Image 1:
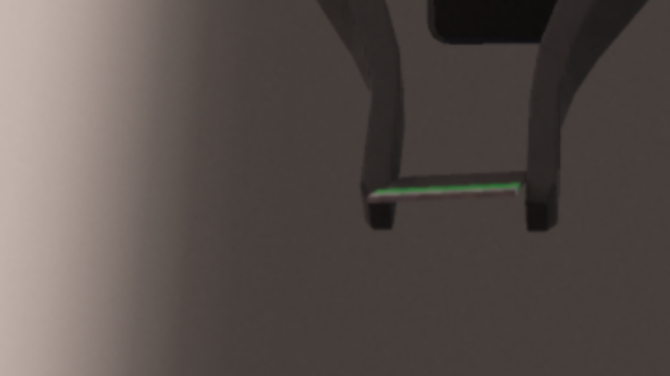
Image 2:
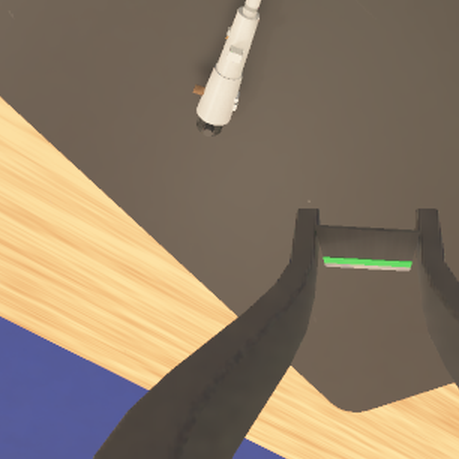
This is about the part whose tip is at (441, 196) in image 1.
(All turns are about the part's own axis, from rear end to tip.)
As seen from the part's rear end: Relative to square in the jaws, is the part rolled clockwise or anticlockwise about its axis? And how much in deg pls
3° clockwise

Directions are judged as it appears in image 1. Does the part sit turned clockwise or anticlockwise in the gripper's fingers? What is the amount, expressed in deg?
3° anticlockwise

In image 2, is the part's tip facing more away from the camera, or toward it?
away

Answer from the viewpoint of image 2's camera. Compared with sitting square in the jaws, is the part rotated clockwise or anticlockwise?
clockwise

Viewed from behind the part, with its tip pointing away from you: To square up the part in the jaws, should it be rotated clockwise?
no
